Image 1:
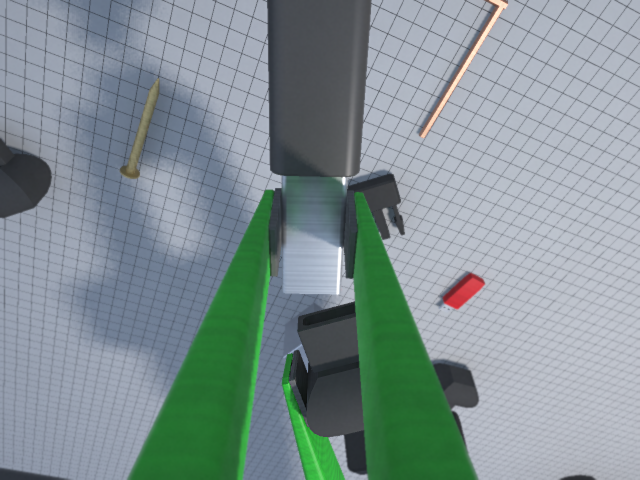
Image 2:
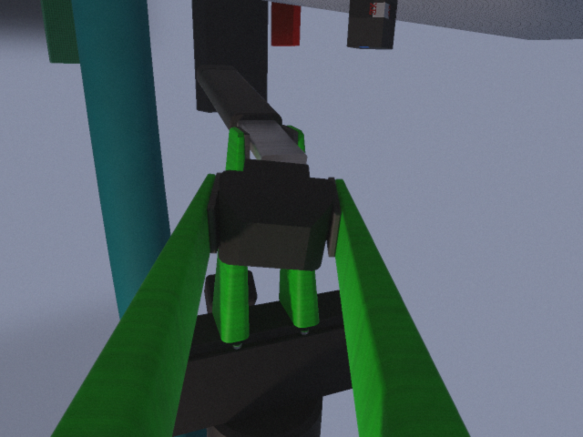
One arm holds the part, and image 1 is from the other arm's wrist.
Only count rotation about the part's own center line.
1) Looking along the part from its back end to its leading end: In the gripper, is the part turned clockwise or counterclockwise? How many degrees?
3.4° clockwise
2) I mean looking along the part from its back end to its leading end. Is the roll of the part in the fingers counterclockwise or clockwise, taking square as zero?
Clockwise
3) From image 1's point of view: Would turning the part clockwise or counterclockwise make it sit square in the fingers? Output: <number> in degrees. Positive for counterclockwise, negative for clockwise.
-3.4
